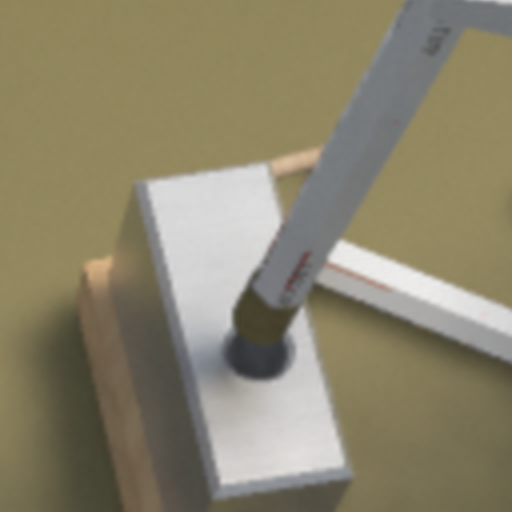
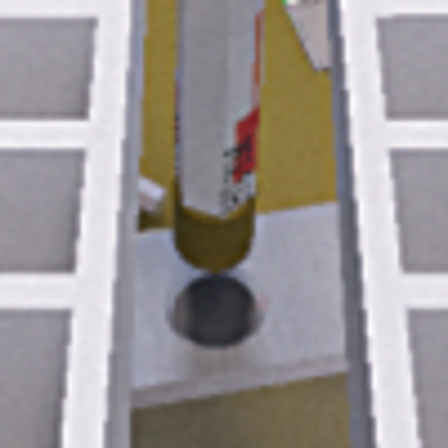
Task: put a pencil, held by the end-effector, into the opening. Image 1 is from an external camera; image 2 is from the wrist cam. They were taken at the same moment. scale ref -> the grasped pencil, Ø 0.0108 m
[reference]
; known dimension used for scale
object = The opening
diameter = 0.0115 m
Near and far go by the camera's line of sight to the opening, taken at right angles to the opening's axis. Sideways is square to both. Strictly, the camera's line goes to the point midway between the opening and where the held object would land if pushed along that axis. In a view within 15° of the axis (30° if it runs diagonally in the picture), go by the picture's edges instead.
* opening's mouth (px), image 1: [258, 349]
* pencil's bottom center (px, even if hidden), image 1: [258, 322]
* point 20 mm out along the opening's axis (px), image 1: [282, 295]
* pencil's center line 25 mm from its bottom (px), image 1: [301, 247]
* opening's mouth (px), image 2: [215, 304]
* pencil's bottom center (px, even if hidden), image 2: [213, 239]
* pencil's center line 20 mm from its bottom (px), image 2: [215, 149]
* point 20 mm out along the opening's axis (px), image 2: [213, 207]
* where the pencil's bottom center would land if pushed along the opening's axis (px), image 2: [214, 290]
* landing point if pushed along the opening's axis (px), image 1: [246, 350]
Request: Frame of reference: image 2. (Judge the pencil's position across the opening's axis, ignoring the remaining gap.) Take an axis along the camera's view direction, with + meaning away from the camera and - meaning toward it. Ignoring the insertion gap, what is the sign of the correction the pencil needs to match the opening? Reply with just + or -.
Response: -
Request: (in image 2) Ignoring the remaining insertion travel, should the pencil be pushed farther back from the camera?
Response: No.
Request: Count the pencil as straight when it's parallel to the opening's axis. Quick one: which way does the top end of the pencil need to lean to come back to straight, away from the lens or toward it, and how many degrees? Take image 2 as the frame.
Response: Away from the lens, 5°
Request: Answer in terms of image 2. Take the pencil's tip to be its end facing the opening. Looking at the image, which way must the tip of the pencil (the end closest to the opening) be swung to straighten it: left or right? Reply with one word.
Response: right
